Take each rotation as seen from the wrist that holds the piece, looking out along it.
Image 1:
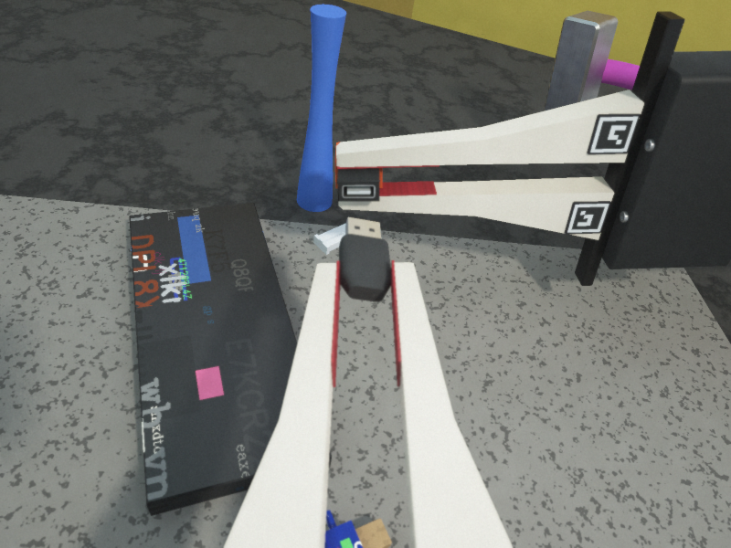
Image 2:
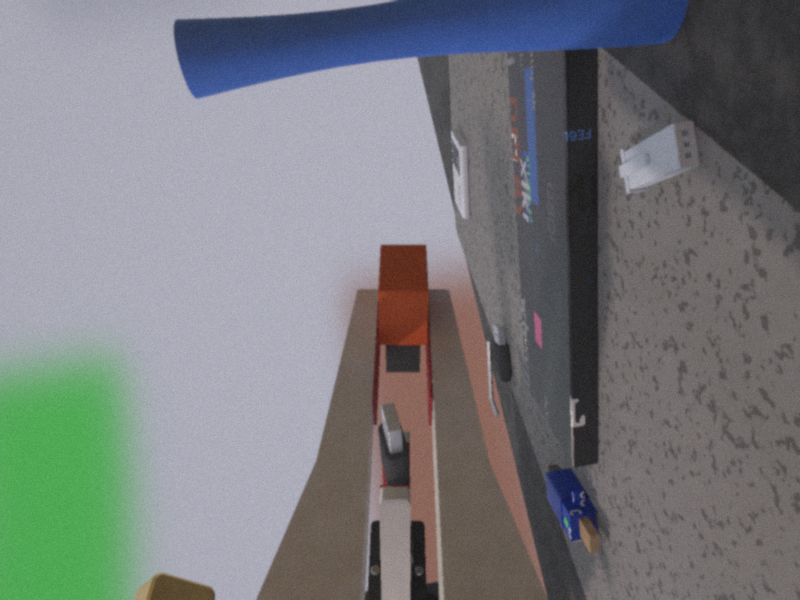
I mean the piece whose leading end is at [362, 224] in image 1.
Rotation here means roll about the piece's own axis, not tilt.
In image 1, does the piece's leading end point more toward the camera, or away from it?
away
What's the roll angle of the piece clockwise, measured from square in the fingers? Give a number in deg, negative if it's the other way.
14
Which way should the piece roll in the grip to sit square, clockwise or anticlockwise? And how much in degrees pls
anticlockwise, 14°
